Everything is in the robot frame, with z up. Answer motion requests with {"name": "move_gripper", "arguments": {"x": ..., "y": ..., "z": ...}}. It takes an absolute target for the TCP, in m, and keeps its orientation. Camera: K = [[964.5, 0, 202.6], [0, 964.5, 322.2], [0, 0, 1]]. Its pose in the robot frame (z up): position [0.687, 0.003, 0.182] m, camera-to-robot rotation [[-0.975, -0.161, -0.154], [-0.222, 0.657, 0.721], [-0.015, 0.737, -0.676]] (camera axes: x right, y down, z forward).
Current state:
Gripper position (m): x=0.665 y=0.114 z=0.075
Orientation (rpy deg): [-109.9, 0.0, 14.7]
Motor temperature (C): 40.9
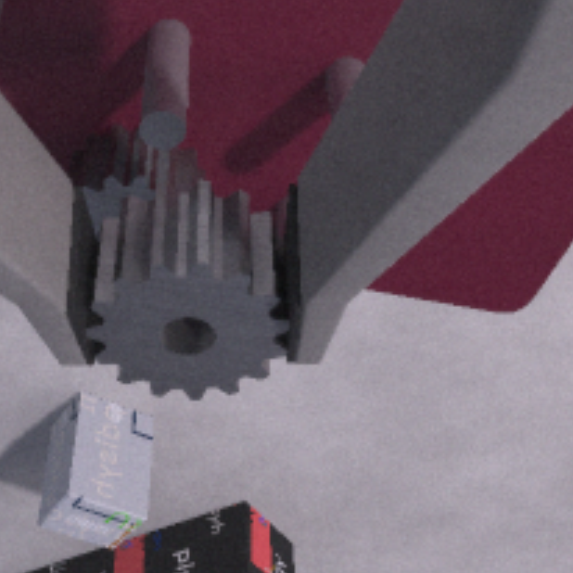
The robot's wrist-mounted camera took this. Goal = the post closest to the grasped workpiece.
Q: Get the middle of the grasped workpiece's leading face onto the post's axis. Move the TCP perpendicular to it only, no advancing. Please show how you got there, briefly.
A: Now at x=0.665 y=0.114 z=0.075
Move by x=0.007 y=-0.005 z=0.000
x: 0.665 + 0.007 = 0.672
y: 0.114 - 0.005 = 0.109
z: 0.075 + 0.000 = 0.075
So: {"name": "move_gripper", "arguments": {"x": 0.672, "y": 0.109, "z": 0.075}}
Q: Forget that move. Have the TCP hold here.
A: {"name": "move_gripper", "arguments": {"x": 0.665, "y": 0.114, "z": 0.075}}
